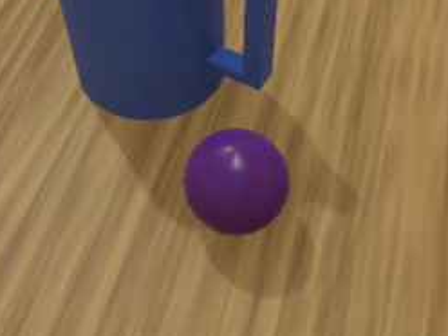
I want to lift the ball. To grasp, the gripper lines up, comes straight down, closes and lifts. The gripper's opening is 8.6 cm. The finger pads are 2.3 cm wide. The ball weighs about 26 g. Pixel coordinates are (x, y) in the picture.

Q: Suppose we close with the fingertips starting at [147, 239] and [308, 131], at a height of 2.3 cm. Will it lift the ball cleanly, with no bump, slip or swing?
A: Yes
